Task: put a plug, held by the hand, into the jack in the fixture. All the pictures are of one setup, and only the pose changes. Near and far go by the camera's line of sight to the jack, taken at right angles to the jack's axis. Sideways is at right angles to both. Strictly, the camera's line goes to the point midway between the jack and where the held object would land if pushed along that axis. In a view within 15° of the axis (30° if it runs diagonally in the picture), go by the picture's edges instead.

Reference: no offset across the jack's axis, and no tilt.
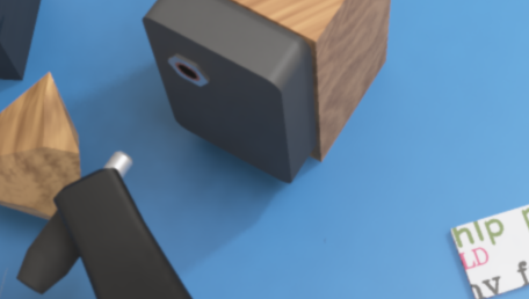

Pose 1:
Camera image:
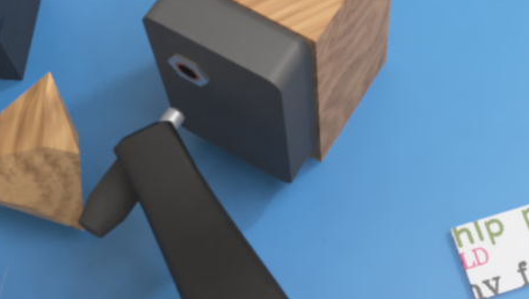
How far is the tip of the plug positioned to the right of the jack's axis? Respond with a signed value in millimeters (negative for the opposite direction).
4

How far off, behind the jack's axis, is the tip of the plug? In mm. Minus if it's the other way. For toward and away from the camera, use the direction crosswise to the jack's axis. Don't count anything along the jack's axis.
10

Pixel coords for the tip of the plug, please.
x=177, y=111

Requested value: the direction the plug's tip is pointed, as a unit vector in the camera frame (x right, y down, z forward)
[0.48, -0.76, 0.43]

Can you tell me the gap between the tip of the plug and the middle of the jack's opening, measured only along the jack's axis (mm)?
8 mm

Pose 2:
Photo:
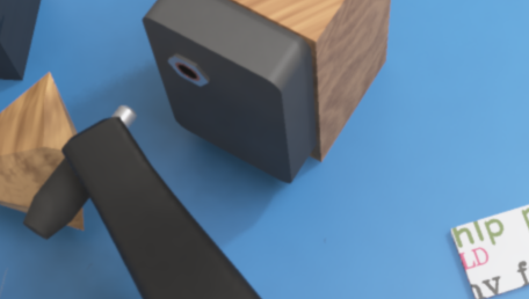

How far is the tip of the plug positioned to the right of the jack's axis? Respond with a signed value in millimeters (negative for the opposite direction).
-6

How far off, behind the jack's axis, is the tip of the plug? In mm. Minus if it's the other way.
7

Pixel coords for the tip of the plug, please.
x=129, y=109

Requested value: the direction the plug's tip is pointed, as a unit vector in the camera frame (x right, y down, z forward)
[0.50, -0.76, 0.41]

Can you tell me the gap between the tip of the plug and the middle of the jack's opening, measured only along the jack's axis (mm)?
16 mm

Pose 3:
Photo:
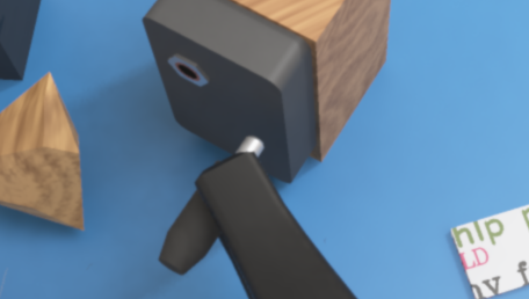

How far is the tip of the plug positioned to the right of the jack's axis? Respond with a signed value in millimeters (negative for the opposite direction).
26

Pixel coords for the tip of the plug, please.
x=256, y=140

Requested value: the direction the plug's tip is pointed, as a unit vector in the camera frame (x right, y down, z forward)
[0.48, -0.77, 0.42]

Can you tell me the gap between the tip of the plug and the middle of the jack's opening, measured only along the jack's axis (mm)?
8 mm

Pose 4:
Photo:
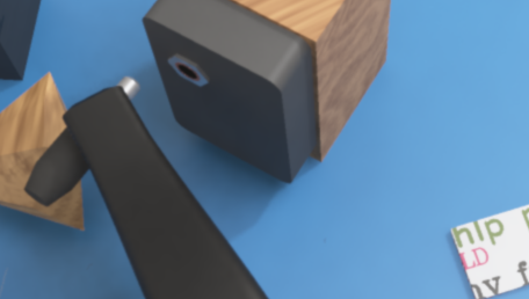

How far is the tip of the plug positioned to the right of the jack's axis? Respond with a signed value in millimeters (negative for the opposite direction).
-10

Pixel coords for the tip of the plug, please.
x=133, y=81

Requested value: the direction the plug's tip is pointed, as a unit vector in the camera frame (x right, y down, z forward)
[0.51, -0.74, 0.44]

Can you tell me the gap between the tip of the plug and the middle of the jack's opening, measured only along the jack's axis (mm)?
10 mm

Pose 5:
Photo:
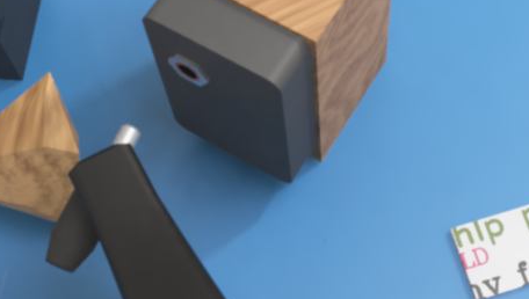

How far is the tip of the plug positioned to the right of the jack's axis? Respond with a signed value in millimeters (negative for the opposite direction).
-3

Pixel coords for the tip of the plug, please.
x=132, y=128

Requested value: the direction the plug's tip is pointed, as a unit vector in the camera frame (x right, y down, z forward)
[0.36, -0.85, 0.39]

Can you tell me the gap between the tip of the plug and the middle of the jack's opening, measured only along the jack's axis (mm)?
21 mm

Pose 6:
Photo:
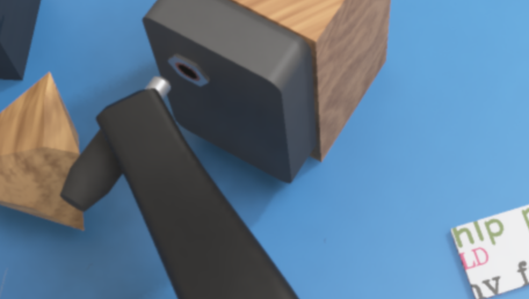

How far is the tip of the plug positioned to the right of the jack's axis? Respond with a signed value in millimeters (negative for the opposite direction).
-4

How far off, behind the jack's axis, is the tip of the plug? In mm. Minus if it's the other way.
-2

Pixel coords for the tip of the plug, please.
x=163, y=80

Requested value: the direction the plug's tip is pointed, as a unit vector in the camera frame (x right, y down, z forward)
[0.48, -0.77, 0.42]

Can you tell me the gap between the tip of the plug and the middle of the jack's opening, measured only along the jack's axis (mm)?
7 mm

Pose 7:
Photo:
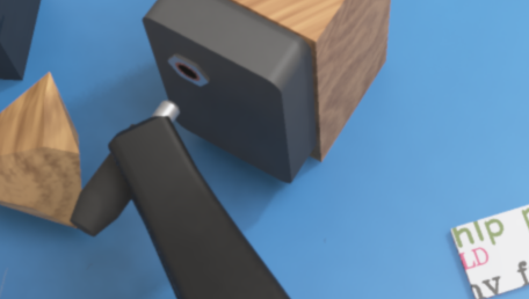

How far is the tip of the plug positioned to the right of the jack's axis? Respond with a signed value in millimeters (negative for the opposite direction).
2

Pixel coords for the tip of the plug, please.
x=172, y=104

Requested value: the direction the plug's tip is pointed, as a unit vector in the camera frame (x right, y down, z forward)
[0.48, -0.77, 0.42]

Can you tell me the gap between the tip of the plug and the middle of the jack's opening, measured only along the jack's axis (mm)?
10 mm
